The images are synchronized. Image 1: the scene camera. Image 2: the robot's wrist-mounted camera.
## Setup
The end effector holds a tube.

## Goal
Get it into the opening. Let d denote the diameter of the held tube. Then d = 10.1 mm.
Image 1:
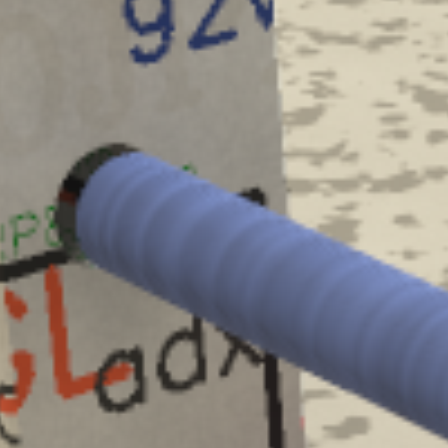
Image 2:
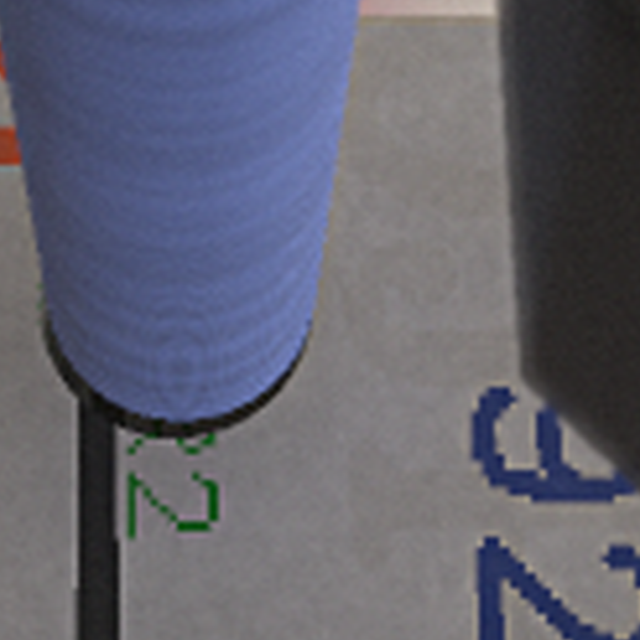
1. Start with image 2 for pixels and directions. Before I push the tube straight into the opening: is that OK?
Yes. It's lined up and straight, so guide it straight in.
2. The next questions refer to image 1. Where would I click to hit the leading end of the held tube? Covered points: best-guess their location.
(128, 213)
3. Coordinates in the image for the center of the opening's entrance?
(109, 206)
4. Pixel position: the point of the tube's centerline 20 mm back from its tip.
(274, 282)
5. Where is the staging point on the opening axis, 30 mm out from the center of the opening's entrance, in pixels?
(328, 311)
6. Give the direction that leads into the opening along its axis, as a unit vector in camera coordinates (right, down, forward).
[-0.67, -0.35, 0.66]
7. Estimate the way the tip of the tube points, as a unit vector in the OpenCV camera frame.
[-0.67, -0.35, 0.65]
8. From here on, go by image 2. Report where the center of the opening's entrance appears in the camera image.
(175, 298)
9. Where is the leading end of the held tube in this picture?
(180, 283)
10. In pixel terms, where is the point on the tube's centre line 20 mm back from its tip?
(178, 158)
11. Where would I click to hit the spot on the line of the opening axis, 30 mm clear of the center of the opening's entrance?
(174, 100)
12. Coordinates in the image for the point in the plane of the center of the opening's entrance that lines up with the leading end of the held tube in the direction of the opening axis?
(180, 298)
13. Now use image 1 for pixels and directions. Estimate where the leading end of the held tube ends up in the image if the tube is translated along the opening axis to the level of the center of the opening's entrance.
(109, 204)
